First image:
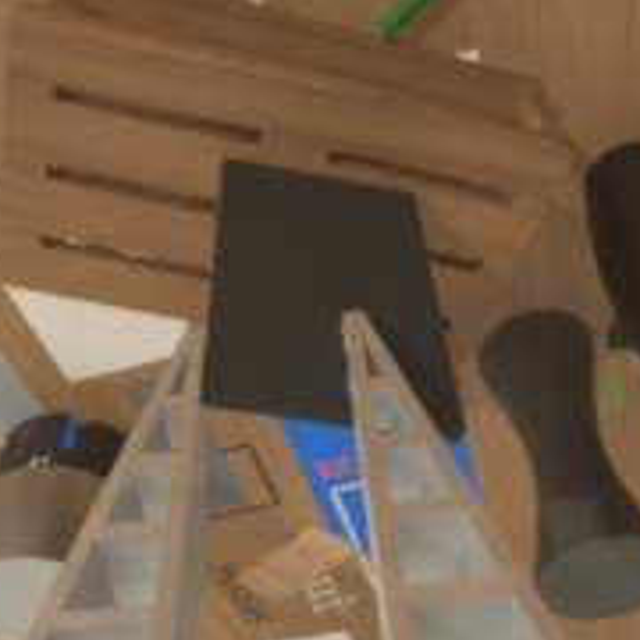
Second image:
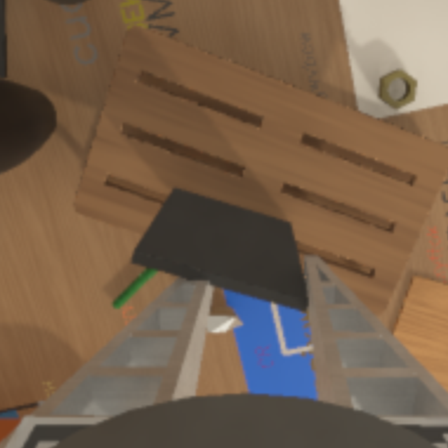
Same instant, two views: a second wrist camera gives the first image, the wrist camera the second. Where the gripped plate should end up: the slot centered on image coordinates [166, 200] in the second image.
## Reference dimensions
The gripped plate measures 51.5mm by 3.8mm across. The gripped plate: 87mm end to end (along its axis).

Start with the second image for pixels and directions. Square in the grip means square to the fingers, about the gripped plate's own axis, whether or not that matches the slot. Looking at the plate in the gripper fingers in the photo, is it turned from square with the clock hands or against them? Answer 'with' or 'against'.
with
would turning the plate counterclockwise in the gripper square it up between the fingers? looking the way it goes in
yes
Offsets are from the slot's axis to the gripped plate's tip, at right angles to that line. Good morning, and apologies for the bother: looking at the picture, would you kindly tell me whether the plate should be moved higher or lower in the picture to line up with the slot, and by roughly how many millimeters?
Higher, by 3.6 mm
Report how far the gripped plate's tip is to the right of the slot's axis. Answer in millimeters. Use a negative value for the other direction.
27.8
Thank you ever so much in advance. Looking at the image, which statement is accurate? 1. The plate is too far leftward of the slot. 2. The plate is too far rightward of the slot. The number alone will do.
2
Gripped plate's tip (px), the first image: [318, 181]
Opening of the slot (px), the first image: [424, 179]
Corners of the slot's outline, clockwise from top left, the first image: [332, 149], [518, 194], [511, 208], [327, 164]
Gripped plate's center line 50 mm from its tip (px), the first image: [326, 298]
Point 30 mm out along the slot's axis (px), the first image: [439, 244]
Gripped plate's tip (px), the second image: [232, 208]
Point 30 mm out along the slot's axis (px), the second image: [154, 218]
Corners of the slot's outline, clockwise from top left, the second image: [107, 174], [226, 216], [222, 225], [104, 184]
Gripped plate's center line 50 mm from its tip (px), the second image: [227, 243]
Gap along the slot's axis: 1.4 mm
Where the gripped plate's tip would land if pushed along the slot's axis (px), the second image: [232, 208]
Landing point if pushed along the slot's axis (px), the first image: [318, 178]
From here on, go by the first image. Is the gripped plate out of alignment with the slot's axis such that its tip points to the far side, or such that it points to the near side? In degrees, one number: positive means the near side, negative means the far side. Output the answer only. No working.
0
